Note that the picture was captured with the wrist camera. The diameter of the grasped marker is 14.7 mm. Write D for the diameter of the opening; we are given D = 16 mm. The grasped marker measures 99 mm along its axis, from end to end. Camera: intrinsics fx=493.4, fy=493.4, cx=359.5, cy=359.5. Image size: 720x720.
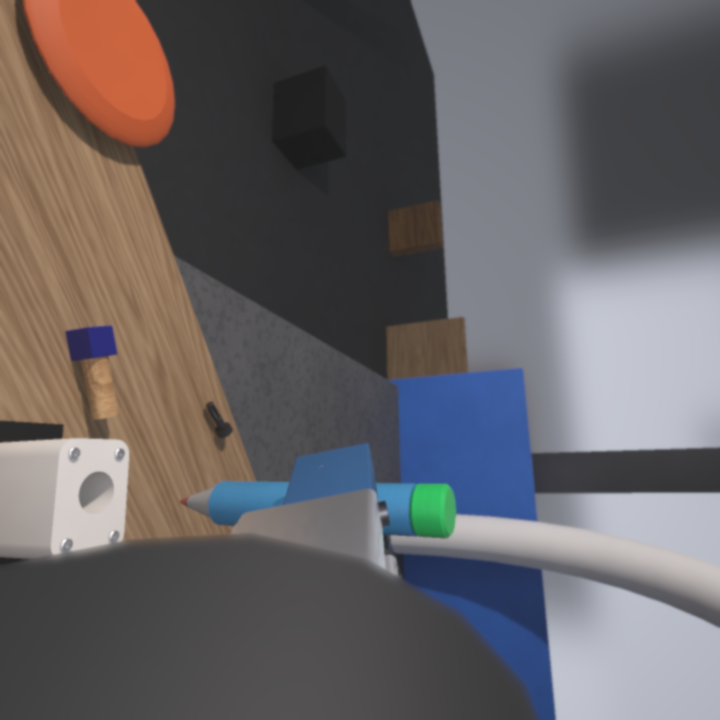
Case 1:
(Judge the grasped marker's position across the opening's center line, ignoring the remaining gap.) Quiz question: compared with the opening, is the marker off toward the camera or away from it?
Away from it
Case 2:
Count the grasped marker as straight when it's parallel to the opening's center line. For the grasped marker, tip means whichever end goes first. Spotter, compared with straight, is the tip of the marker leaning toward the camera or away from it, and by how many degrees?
Away from the camera, 2.6°
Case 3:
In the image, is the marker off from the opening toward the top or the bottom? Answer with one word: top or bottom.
bottom
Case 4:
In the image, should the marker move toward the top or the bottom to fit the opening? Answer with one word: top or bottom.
top
